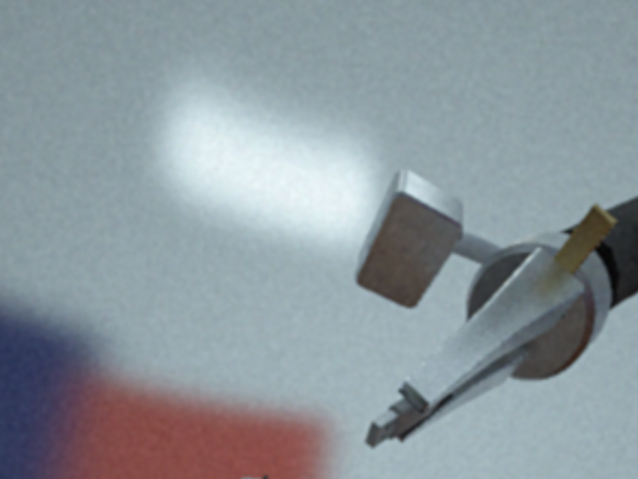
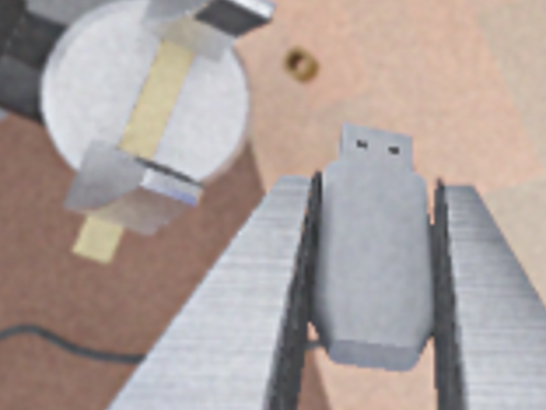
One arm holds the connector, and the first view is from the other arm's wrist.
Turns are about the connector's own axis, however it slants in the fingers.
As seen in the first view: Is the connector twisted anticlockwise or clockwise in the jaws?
anticlockwise
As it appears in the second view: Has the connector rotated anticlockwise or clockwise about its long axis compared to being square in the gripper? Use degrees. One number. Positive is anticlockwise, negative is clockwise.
-10
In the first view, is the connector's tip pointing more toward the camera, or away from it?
toward
